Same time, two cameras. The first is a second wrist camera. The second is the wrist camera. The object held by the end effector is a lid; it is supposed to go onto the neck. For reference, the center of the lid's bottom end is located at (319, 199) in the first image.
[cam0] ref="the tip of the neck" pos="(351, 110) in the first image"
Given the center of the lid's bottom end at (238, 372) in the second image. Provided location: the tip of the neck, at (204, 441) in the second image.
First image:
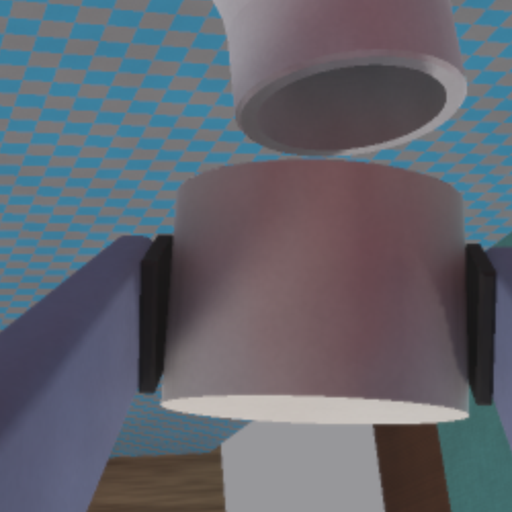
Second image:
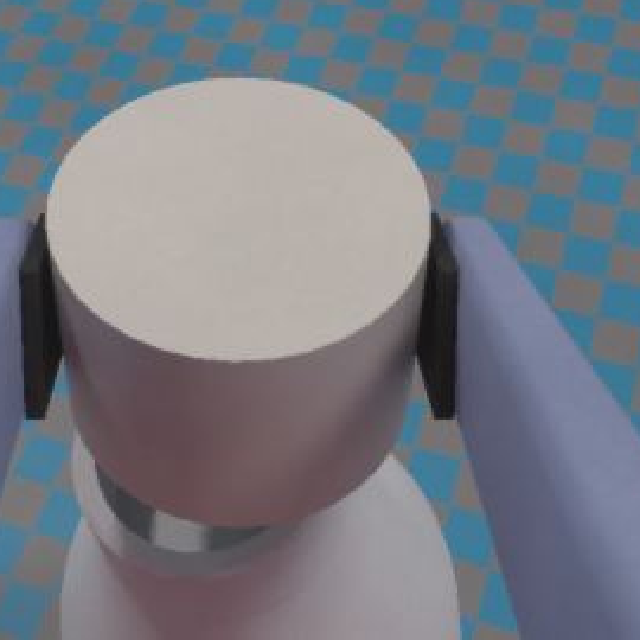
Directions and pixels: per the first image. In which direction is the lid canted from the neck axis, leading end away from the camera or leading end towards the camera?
towards

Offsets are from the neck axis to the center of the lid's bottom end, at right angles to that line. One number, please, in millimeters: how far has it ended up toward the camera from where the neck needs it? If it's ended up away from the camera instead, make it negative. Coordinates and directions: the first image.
-1 mm

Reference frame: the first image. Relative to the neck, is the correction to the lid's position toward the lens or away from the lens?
Toward the lens

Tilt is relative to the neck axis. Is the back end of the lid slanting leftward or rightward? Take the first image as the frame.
It slants leftward.

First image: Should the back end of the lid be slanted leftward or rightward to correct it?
It should be slanted rightward.

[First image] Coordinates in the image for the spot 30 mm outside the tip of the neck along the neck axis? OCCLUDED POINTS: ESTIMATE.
(383, 322)

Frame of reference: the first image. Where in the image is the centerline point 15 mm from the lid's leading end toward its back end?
(316, 311)

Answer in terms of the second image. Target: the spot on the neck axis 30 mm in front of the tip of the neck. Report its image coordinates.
(157, 302)

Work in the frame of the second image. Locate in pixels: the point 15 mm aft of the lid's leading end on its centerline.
(238, 285)

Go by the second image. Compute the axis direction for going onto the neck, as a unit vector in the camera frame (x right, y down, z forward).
[0.16, 0.71, 0.69]

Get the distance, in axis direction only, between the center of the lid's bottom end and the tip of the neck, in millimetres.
12

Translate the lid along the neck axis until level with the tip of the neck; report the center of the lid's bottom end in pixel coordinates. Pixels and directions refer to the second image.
(253, 423)

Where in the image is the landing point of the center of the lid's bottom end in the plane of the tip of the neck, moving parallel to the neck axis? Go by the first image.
(309, 120)

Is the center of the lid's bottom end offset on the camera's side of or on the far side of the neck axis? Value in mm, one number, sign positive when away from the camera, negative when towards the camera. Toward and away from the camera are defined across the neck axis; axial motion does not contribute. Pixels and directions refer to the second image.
0
